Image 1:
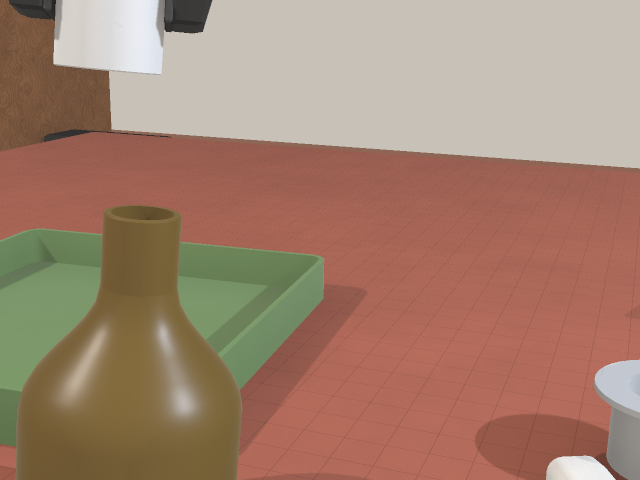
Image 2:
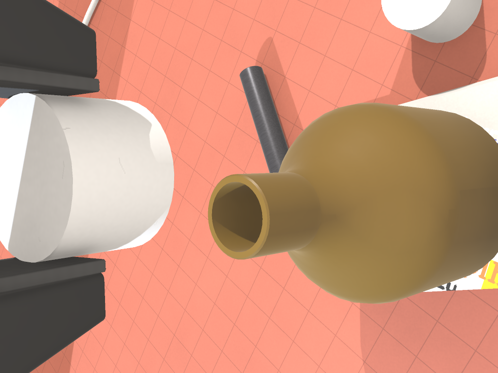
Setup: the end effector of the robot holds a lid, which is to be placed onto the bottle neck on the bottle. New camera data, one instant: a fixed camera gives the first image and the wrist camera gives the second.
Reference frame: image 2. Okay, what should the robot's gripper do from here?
Swing the lid's tail end 2.7 degrees away from the viewer, pivoting on its leading end. Move the lid 10.0 mm toward the bottom of the picture and 6.9 mm away from the viewer. Then push it straight on.
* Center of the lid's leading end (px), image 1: (108, 69)
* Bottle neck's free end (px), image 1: (142, 212)
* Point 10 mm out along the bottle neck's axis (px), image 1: (144, 173)
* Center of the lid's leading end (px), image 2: (125, 174)
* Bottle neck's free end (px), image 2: (236, 217)
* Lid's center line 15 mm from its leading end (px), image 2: (49, 177)
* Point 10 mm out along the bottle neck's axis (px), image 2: (203, 220)
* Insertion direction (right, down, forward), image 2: [0.68, -0.04, 0.73]
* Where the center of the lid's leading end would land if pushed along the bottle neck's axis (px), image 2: (255, 170)
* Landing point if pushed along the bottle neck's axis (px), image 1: (102, 205)
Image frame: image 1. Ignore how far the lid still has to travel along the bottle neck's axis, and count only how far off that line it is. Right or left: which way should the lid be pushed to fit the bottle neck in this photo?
It should be pushed to the right.
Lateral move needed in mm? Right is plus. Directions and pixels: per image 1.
10.0 mm
